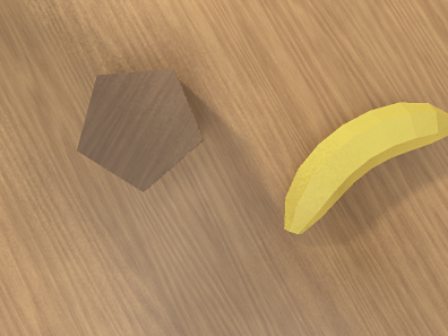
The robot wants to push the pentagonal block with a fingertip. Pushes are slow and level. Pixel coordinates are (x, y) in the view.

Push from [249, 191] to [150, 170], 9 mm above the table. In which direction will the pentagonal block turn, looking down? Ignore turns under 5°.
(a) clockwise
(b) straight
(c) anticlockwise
a
